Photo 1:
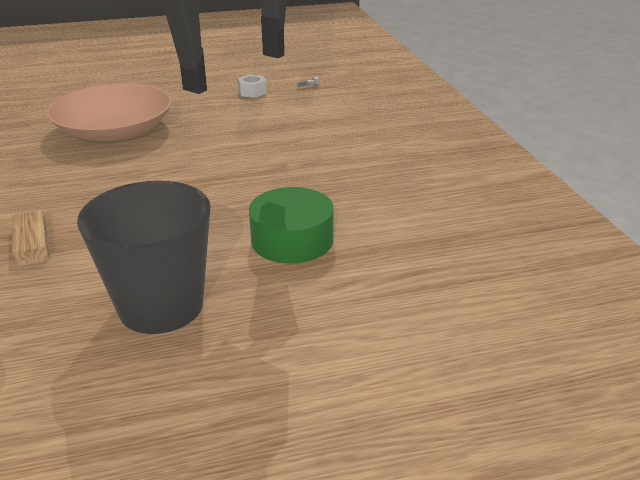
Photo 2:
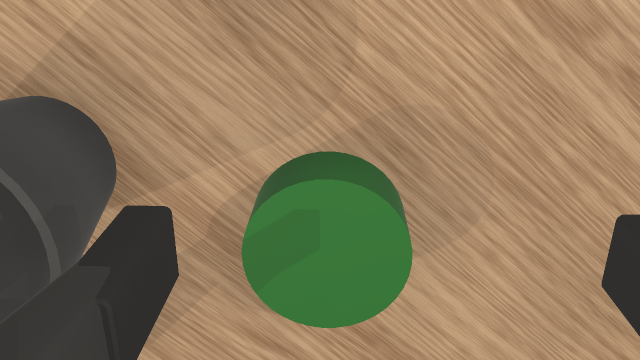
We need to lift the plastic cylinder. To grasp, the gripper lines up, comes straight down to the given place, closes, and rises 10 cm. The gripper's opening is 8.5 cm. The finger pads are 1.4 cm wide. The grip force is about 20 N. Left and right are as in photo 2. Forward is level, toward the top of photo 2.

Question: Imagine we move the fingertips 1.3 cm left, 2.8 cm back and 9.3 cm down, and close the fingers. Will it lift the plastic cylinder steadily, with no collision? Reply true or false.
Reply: false

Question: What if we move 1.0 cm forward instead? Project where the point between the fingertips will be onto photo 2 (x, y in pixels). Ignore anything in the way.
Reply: (391, 202)

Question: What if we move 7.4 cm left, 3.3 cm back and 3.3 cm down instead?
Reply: (108, 285)
